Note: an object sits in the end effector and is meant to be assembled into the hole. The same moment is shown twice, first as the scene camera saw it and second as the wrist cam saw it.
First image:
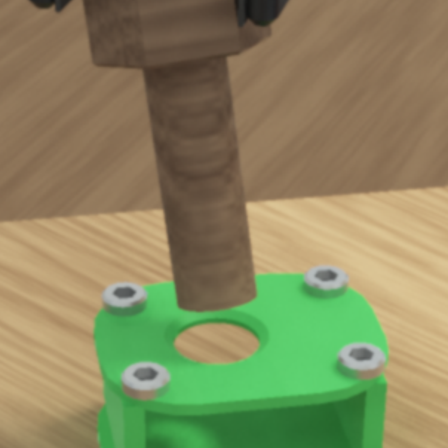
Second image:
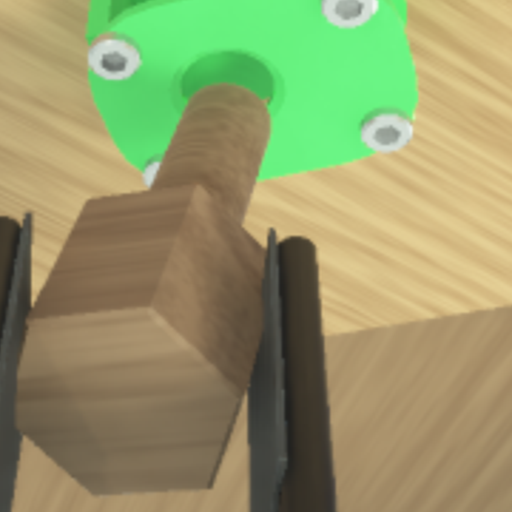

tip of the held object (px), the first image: [217, 299]
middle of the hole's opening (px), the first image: [216, 335]
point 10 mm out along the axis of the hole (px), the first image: [217, 275]
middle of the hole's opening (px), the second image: [227, 92]
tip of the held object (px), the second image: [227, 123]
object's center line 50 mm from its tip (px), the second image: [138, 358]
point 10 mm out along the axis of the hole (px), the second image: [226, 144]
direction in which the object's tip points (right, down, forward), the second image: [0.24, -0.48, 0.84]
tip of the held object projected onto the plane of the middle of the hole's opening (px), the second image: [227, 92]
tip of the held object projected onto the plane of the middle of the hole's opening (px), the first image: [216, 335]
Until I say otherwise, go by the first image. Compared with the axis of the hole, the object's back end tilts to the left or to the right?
left
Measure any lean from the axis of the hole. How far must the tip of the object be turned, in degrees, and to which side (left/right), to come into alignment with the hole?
8 degrees, left
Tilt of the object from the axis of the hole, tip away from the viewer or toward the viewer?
toward
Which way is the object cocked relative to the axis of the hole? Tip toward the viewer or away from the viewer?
toward
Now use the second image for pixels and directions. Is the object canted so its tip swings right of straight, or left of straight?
Right
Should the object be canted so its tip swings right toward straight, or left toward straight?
Left
